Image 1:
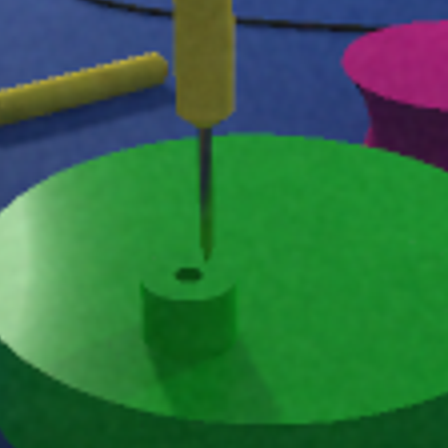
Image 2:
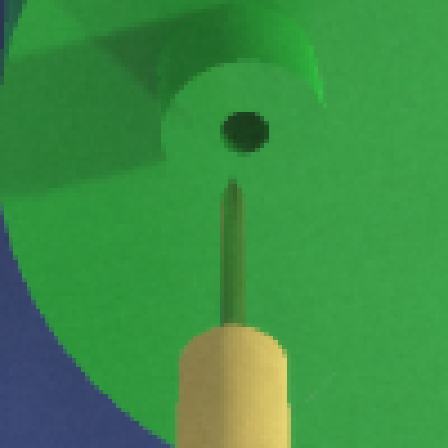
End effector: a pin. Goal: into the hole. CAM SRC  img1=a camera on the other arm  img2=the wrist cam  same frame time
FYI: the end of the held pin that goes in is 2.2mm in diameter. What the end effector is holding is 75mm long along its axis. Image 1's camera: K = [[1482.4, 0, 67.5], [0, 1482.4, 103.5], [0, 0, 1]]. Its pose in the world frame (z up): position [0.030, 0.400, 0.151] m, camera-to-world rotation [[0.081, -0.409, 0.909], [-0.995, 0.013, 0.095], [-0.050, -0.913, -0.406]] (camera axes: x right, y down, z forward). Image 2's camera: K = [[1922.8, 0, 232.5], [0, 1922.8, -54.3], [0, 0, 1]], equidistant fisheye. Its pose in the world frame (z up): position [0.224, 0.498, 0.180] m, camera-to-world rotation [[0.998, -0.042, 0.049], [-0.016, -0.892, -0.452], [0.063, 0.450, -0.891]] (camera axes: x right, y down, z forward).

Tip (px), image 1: (207, 262)
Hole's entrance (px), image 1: (188, 275)
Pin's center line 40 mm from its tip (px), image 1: (203, 29)
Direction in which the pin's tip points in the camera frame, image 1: [0.06, 0.89, 0.46]
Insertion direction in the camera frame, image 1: [0.05, 0.91, 0.41]
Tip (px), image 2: (232, 178)
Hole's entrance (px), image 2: (244, 132)
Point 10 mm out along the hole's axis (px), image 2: (252, 194)
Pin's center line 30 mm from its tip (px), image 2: (232, 390)
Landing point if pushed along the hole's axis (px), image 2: (230, 160)
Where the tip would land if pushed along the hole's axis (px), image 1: (207, 279)
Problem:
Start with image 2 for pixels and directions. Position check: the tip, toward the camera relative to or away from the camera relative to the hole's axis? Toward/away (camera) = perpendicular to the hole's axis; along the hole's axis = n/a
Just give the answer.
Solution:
Away
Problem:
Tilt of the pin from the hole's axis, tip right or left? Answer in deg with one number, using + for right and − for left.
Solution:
4
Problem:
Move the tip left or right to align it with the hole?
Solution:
Right
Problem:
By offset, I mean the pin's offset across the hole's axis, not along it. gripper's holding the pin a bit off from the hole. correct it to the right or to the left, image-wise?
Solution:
to the right
